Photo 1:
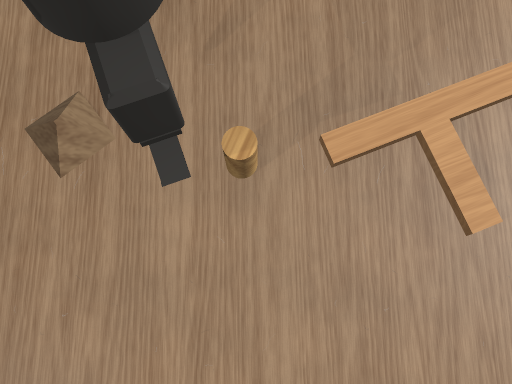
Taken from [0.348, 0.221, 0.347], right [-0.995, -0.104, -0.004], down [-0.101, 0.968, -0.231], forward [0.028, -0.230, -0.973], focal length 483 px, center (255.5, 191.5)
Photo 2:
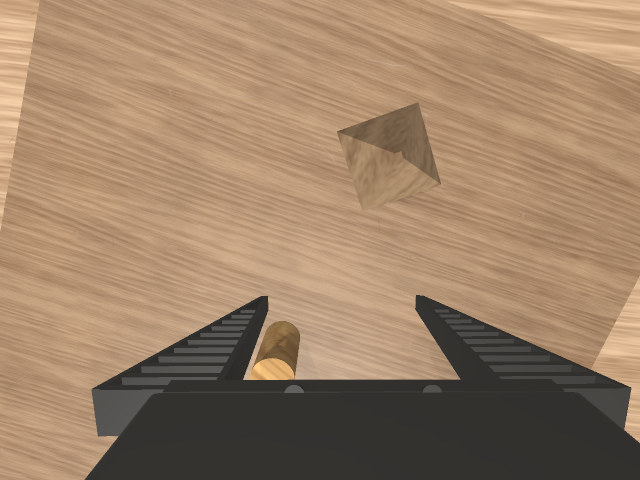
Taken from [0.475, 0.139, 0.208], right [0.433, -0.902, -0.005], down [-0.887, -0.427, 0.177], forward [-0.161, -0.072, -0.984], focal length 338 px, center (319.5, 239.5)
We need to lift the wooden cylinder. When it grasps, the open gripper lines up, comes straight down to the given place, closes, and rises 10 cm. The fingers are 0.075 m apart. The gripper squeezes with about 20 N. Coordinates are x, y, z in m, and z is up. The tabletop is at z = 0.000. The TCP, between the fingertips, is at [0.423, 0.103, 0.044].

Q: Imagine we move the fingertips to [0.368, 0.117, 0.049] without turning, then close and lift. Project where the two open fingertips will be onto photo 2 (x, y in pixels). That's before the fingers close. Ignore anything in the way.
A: [199, 387] and [344, 386]

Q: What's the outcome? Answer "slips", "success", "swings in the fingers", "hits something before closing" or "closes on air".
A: closes on air

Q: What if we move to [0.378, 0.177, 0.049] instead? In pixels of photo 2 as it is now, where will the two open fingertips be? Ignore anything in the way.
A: [96, 322] and [245, 322]

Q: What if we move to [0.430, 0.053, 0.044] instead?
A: [362, 331] and [507, 331]

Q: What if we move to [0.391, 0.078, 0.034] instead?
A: [288, 363] and [422, 363]

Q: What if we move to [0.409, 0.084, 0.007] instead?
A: [296, 313] and [415, 312]

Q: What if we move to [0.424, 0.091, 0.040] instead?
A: [291, 308] and [434, 308]

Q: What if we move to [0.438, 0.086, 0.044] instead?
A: [310, 292] and [459, 291]
